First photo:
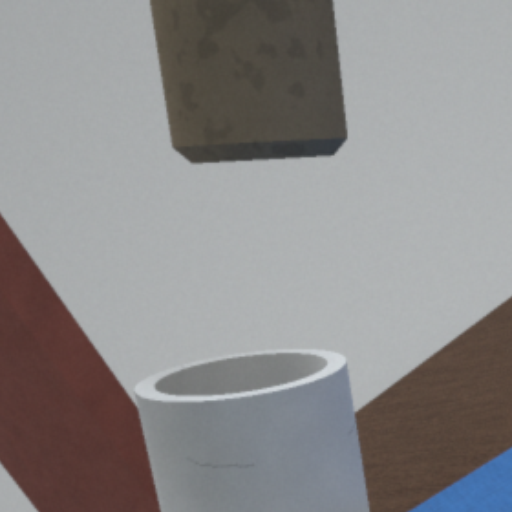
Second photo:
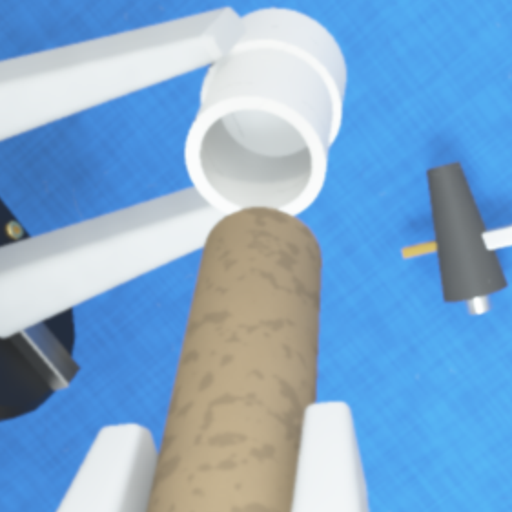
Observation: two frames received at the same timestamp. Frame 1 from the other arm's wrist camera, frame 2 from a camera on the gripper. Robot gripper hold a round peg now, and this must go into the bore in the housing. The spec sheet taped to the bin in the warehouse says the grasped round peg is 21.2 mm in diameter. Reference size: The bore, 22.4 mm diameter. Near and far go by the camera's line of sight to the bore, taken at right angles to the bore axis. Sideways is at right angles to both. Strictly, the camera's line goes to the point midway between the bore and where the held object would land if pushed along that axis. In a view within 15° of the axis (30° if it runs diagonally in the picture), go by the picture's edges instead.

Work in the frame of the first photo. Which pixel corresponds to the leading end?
(263, 159)
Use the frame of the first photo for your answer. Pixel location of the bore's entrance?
(242, 373)
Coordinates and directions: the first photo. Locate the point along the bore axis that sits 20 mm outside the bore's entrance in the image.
(213, 218)
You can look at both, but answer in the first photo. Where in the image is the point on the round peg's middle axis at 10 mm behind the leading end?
(252, 74)
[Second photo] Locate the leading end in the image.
(264, 252)
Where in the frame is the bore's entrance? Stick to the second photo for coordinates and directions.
(256, 161)
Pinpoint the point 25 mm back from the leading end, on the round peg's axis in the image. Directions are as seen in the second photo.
(254, 327)
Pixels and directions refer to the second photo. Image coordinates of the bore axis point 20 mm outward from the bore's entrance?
(243, 206)
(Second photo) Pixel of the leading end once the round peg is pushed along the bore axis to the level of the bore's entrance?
(278, 189)
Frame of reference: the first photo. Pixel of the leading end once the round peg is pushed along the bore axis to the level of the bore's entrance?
(298, 366)
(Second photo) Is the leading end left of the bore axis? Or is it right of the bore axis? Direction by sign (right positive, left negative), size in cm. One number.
0.6
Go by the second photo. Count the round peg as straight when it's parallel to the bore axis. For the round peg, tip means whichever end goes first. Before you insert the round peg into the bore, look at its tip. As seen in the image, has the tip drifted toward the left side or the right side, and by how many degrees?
The left side, 3 degrees
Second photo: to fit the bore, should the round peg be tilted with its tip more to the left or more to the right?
right
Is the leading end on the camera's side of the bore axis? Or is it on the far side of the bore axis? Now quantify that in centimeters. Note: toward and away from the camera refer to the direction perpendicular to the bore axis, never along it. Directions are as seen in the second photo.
0.5 cm to the far side
